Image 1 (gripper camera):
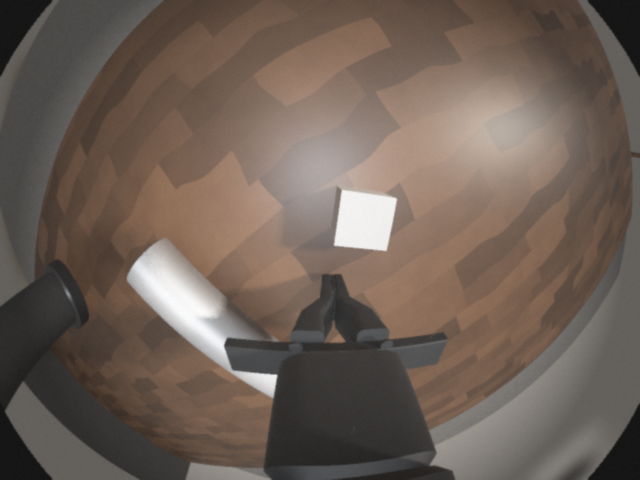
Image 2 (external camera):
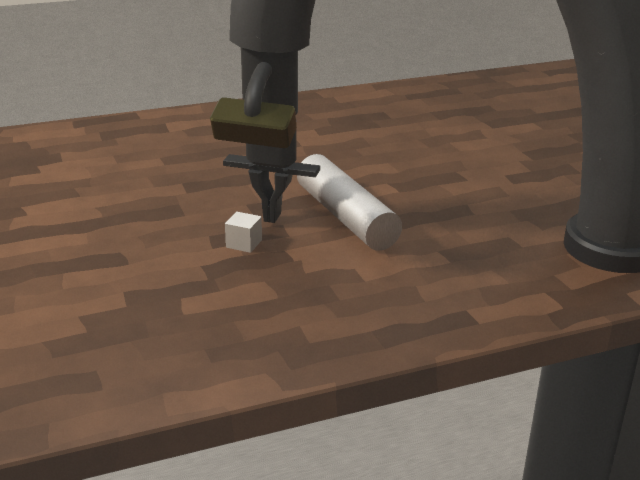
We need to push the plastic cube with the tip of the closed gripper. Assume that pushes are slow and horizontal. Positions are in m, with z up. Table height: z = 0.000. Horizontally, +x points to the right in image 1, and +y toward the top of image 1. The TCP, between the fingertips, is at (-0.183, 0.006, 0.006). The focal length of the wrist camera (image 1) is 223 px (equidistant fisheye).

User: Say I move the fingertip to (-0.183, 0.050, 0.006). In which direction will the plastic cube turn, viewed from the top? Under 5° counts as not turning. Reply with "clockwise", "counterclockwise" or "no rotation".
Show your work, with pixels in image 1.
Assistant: The push goes from (331, 289) to (333, 219).
In image 1, it goes mostly up.
The center of mass is at (360, 215).
The push's line passes left of the center of mass.
Pushing up, left of the center of mass, turns it clockwise.
Answer: clockwise
